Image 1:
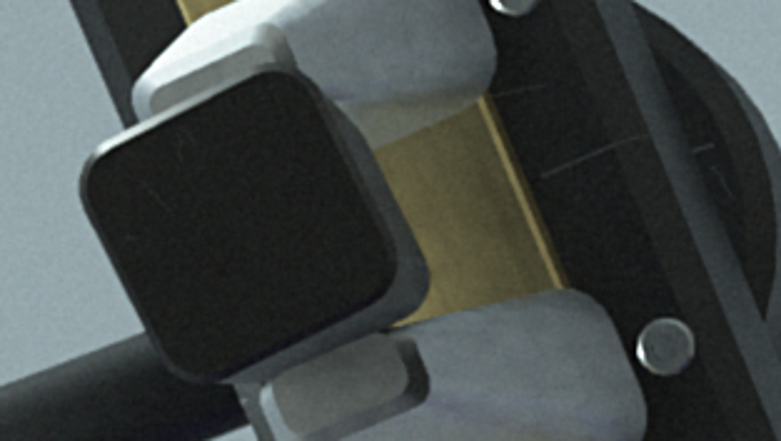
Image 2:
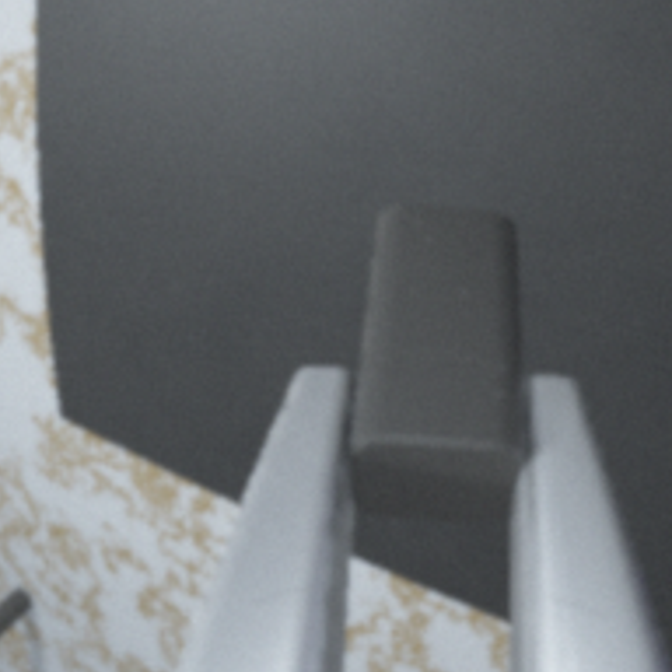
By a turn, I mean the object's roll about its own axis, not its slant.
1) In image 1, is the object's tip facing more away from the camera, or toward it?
Toward

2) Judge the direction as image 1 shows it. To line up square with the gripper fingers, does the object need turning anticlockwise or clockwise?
Clockwise

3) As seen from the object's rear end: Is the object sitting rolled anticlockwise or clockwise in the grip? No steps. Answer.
Clockwise

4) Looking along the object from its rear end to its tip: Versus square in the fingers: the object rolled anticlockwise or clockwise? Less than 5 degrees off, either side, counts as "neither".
neither

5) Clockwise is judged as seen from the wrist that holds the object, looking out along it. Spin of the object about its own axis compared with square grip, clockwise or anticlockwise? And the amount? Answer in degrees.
4 degrees clockwise
